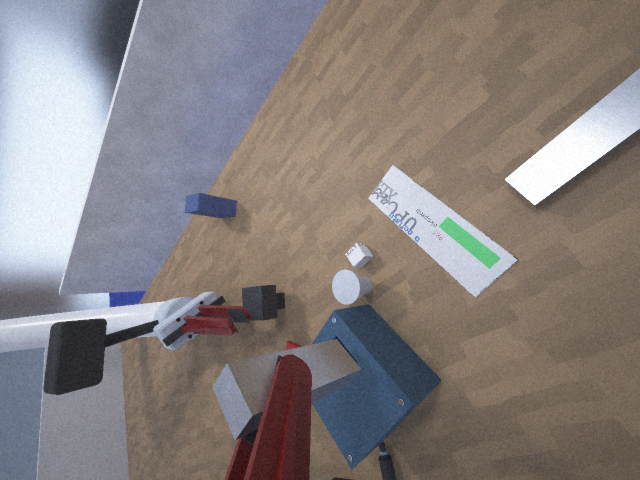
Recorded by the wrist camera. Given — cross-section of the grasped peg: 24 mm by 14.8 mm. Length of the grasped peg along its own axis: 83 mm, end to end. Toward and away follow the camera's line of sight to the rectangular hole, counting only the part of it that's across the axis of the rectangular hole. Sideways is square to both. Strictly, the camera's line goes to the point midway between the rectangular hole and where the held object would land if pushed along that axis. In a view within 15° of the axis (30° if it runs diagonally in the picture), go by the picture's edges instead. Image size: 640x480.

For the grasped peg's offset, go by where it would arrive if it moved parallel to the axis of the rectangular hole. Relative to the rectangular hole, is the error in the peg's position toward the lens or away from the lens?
Toward the lens
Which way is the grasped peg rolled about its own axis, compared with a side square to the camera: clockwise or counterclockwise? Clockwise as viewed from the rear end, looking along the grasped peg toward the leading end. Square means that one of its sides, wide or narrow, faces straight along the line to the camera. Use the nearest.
Counterclockwise
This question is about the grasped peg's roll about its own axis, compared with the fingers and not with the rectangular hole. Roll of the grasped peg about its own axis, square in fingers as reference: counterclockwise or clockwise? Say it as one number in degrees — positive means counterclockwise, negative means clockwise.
+3
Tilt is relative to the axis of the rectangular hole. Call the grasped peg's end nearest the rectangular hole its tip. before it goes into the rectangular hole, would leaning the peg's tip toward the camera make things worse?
no
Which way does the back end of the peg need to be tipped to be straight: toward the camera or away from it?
The back end needs to be tipped away from the camera.
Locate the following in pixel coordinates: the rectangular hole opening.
[340, 355]
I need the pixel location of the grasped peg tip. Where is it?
[342, 361]
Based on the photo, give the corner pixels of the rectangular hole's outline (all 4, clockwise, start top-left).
[335, 336], [356, 362], [345, 376], [326, 349]
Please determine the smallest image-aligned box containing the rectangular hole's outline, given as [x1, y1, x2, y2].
[326, 336, 356, 376]
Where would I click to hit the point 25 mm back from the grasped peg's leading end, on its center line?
[318, 369]
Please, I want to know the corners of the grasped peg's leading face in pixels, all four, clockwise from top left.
[336, 338], [361, 369], [348, 385], [324, 354]
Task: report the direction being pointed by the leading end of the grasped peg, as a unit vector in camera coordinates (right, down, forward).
[0.61, 0.16, 0.77]
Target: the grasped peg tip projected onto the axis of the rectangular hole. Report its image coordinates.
[316, 364]
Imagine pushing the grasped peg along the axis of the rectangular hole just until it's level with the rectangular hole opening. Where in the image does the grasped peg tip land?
[365, 352]
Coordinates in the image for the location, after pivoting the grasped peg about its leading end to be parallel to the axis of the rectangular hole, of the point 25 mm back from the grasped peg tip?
[315, 372]
